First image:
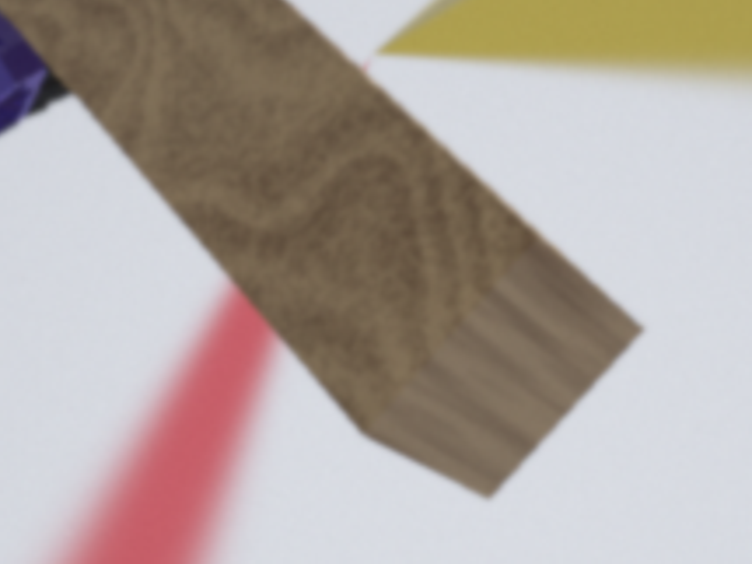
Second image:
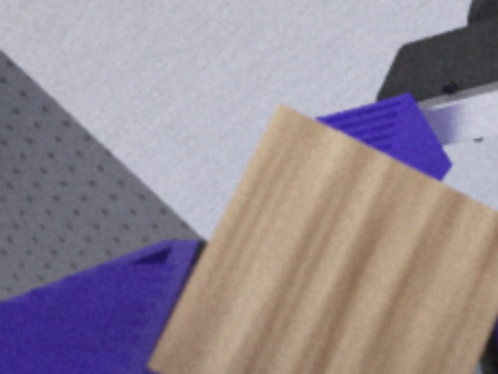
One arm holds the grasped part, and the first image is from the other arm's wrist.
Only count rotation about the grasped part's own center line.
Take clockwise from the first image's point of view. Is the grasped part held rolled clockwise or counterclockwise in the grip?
Counterclockwise

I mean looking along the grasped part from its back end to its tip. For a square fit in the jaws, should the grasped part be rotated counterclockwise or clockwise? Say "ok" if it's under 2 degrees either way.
Counterclockwise
